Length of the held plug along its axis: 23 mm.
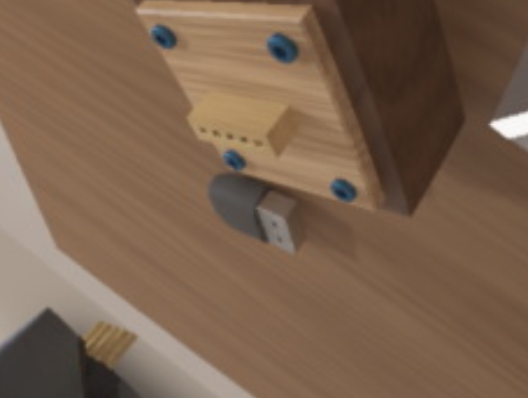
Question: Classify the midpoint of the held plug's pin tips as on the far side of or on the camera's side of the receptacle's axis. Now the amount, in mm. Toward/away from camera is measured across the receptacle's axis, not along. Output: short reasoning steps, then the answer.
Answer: Tip at [117, 327], receptacle at [230, 137]
Gap along the axis ≈ 39.9 mm
Pushed straight in, it lands at [259, 152]
Its miss has a component of 6.8 px towards the camera
Scale that way ≈ 2.47 px/mm
Offset = 6.8 / 2.47 = 2.8 mm
Final answer: Camera's side, 2.8 mm
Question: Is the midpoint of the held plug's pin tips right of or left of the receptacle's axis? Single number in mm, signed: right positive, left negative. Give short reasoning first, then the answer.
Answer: Tip at [117, 327], receptacle at [230, 137]
Gap along the axis ≈ 39.9 mm
Pushed straight in, it lands at [259, 152]
Its miss has a component of 32.6 px right
Scale that way ≈ 5.53 px/mm
Offset = 32.6 / 5.53 = 5.9 mm
Final answer: 5.9
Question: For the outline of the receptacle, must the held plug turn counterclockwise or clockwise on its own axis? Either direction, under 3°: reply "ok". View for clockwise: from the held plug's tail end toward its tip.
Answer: Clockwise
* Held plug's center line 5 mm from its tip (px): [97, 350]
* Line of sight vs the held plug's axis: 82°
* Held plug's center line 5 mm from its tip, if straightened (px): [97, 350]
